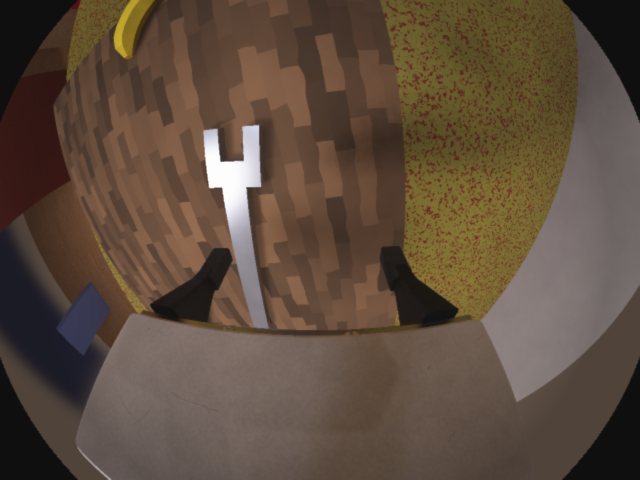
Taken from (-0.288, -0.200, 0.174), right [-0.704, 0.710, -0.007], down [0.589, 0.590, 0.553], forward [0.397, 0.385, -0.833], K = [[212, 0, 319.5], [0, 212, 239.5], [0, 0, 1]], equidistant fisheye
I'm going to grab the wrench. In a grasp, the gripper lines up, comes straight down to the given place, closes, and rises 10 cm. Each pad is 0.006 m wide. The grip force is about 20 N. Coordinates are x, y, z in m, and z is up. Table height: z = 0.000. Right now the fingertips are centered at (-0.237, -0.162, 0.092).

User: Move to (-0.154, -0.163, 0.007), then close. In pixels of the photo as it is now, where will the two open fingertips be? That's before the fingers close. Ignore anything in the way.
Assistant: (220, 248) and (290, 248)

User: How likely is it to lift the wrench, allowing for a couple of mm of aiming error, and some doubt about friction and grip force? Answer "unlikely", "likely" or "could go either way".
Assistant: likely

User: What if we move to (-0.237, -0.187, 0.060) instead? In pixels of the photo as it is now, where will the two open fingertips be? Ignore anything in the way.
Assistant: (218, 199) and (341, 194)

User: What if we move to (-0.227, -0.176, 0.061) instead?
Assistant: (223, 222) and (341, 218)

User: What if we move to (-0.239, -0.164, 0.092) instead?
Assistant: (229, 249) and (380, 247)

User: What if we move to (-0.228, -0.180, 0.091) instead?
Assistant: (198, 243) and (341, 241)

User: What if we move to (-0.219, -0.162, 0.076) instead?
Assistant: (225, 255) and (348, 254)

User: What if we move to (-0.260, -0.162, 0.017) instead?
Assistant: (281, 178) and (379, 177)

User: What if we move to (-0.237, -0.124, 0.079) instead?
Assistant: (289, 276) and (408, 273)

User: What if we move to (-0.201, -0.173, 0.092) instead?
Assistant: (191, 275) and (312, 279)
